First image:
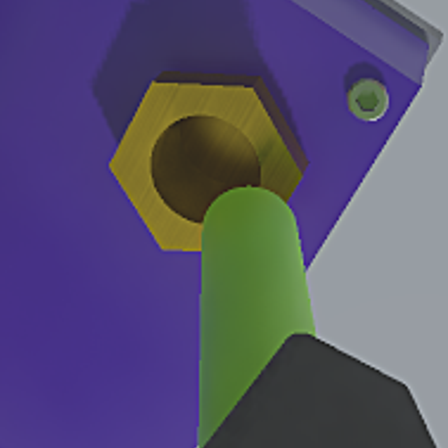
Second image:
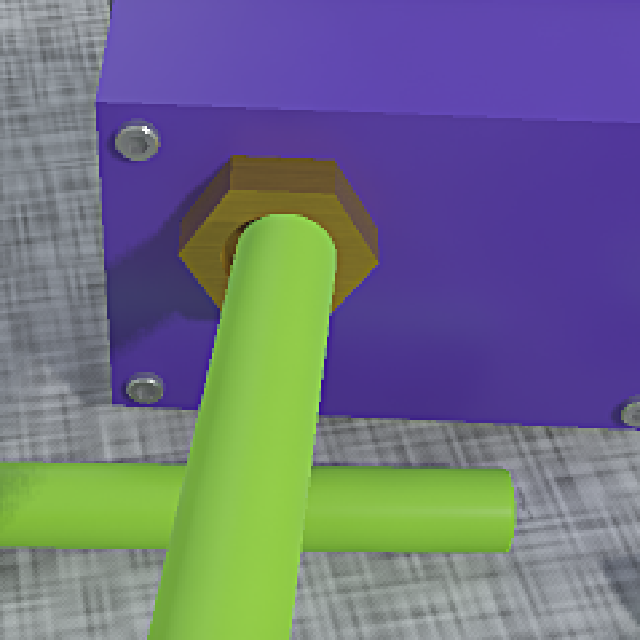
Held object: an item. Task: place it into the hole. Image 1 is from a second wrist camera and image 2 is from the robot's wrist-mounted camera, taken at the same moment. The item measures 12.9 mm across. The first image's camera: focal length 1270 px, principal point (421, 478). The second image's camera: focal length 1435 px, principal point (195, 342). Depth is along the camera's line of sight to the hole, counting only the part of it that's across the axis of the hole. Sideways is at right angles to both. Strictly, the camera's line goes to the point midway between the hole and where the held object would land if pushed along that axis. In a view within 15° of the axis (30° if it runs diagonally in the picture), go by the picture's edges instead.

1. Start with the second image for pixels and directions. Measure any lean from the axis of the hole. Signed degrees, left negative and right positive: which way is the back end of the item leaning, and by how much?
-5°

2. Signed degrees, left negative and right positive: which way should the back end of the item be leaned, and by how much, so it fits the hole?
+5°

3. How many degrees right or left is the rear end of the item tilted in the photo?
5° left.

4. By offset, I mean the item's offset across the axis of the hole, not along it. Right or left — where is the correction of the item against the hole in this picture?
Left

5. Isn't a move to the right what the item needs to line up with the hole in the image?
No

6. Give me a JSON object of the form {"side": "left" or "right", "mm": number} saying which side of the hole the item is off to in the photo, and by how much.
{"side": "right", "mm": 1.0}

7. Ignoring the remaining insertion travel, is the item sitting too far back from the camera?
No.

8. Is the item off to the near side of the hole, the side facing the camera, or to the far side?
near

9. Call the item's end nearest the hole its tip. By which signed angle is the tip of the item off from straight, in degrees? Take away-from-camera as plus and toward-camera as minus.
+9°

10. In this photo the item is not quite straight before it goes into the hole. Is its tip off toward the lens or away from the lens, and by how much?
Away from the lens, 9°

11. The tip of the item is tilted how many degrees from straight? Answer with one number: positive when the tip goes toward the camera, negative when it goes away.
-9°
